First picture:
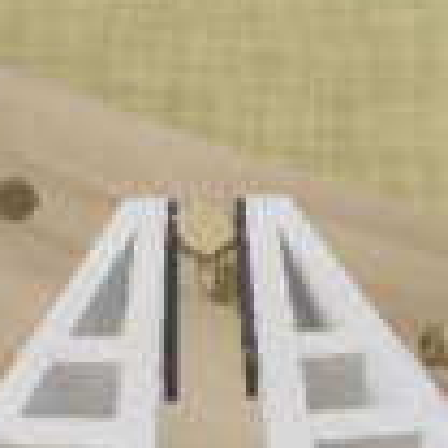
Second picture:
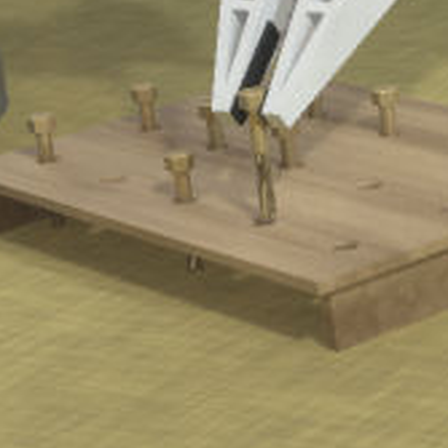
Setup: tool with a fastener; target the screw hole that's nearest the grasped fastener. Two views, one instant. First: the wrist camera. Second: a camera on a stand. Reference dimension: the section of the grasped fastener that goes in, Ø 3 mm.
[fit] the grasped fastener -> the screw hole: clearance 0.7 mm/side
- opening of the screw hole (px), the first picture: (225, 280)
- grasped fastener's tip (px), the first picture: (207, 277)
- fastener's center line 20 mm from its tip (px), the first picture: (206, 234)
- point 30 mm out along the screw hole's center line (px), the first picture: (234, 205)
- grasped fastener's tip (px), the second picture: (268, 214)
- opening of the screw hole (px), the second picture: (261, 221)
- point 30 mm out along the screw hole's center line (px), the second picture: (237, 57)
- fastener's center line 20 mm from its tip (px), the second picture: (255, 105)
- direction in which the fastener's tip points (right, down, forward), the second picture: [0.08, 0.94, 0.34]
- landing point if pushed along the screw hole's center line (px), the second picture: (269, 222)
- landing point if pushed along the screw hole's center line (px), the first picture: (207, 280)

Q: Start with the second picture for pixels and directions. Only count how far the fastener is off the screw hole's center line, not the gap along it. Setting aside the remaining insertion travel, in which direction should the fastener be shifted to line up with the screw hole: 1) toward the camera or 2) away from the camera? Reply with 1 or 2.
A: 2

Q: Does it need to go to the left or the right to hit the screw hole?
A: left

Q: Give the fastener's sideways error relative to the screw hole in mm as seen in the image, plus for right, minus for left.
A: +1 mm
